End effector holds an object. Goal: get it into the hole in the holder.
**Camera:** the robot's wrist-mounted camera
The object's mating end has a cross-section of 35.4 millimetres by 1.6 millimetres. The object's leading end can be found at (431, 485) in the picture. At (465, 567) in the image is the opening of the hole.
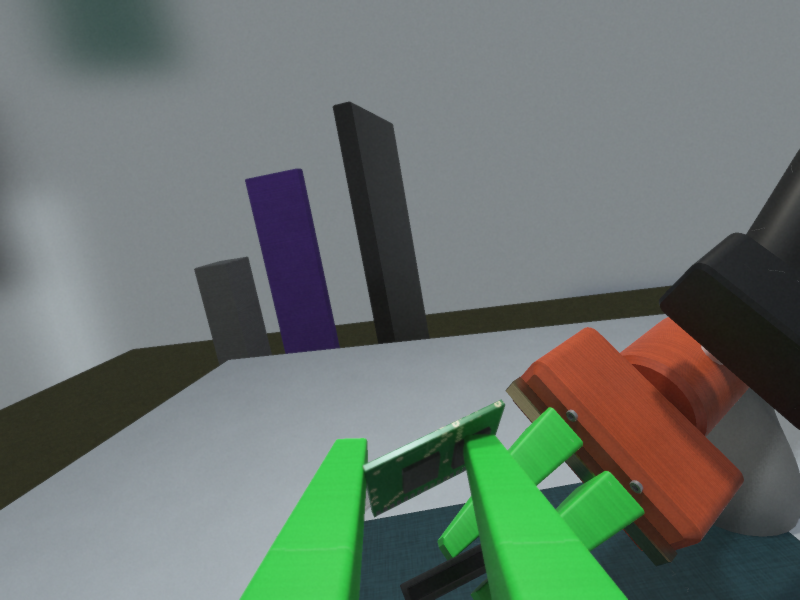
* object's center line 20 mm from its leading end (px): (434, 456)
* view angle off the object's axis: 19°
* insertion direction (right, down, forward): [0.02, 0.54, 0.84]
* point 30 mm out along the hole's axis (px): (477, 560)
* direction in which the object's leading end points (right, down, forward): [0.02, 0.65, 0.76]

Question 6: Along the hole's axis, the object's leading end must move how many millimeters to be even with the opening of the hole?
Hard to tell when looking along the axis: roughly 23 to 41 mm. A look from the side would help.
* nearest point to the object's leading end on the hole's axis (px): (478, 559)
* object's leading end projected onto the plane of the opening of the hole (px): (427, 504)

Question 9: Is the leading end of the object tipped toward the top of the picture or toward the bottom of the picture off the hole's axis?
down

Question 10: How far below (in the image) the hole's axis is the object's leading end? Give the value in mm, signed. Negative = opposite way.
-18.0

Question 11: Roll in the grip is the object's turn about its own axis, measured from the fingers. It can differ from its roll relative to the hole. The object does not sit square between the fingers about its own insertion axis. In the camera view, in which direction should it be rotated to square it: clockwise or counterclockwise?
Clockwise

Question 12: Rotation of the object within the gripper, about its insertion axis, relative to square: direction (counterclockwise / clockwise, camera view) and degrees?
counterclockwise, 24°

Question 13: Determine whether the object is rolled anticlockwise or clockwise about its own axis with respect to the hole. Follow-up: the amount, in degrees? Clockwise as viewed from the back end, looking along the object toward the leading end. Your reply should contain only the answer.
anticlockwise, 2°
